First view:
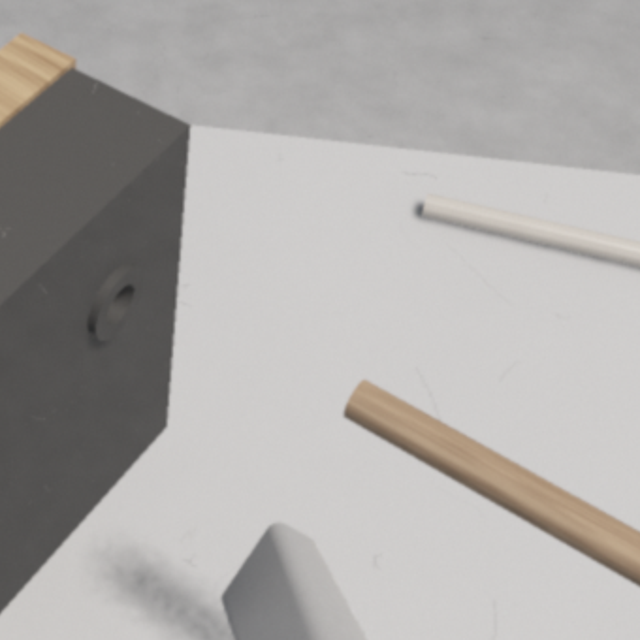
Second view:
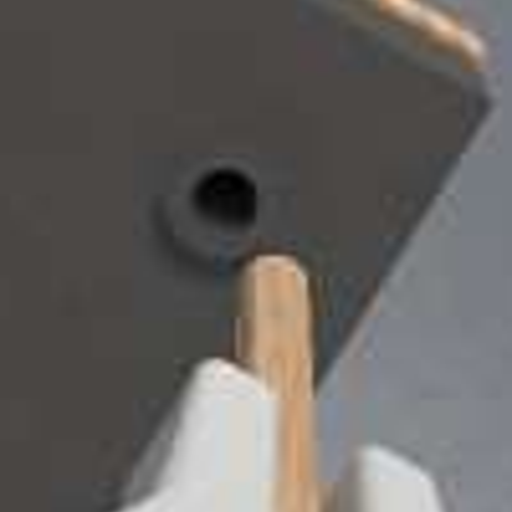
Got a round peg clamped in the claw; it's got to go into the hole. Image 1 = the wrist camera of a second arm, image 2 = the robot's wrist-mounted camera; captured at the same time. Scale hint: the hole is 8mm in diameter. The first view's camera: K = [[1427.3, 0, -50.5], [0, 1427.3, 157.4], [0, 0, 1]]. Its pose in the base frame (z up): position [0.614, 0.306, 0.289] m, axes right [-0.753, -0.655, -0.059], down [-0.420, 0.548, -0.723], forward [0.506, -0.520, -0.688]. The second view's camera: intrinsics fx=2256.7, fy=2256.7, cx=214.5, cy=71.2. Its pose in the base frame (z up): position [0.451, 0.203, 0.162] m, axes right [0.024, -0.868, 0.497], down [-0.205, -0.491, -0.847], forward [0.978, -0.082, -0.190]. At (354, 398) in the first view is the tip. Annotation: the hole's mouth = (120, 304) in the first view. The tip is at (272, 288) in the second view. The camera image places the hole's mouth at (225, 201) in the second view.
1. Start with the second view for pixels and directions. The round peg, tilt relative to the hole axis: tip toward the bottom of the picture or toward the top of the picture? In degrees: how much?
0°
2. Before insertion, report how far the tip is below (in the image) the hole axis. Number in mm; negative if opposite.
-2.6
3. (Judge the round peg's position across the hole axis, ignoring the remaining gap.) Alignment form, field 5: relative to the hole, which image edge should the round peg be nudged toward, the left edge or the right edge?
Left edge
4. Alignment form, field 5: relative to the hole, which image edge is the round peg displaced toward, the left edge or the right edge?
Right edge
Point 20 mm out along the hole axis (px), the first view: (219, 362)
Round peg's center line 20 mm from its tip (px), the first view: (474, 466)
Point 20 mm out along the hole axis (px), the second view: (221, 250)
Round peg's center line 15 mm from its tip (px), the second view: (273, 337)
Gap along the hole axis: 42.3 mm
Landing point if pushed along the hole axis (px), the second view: (272, 179)
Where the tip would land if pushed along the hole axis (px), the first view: (133, 273)
